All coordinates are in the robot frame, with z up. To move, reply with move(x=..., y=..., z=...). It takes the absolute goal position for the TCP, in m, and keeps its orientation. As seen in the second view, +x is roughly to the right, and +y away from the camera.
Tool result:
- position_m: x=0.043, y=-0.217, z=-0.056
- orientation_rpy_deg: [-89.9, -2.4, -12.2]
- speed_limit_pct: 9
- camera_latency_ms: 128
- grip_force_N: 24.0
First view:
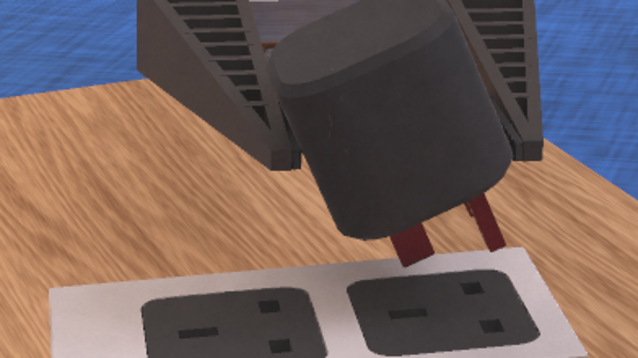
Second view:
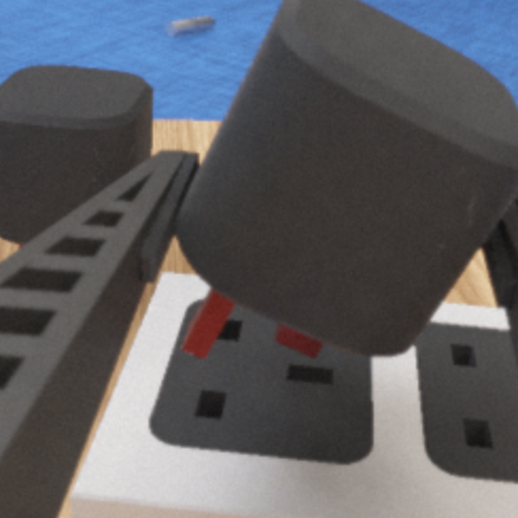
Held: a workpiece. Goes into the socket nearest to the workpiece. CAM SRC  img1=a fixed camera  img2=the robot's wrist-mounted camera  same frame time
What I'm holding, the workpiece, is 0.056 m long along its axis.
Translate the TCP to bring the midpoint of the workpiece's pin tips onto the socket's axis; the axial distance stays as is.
move(x=0.047, y=-0.212, z=-0.056)
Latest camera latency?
128 ms
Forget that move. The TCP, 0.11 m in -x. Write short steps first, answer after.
Now at x=0.043, y=-0.217, z=-0.056
Move by x=-0.110, y=0.000, z=0.000
x: 0.043 - 0.110 = -0.067
y: -0.217 + 0.000 = -0.217
z: -0.056 + 0.000 = -0.056
Answer: move(x=-0.067, y=-0.217, z=-0.056)
